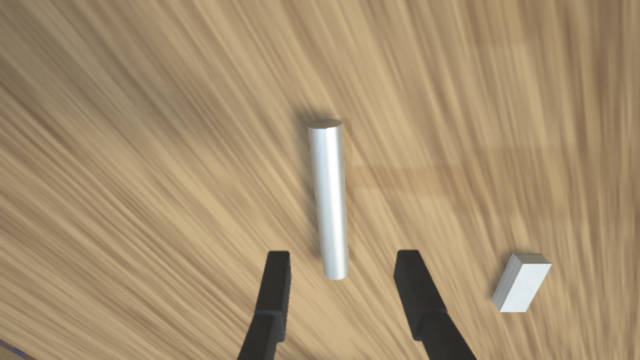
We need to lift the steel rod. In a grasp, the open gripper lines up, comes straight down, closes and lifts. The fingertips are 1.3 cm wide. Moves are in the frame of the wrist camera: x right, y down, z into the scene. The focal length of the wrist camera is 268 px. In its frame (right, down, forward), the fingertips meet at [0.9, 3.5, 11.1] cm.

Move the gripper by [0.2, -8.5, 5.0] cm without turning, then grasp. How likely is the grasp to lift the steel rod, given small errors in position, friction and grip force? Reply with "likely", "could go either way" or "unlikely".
unlikely

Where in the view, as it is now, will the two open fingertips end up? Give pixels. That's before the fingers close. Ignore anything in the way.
[303, 96] and [374, 96]

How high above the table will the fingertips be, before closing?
0.2 cm
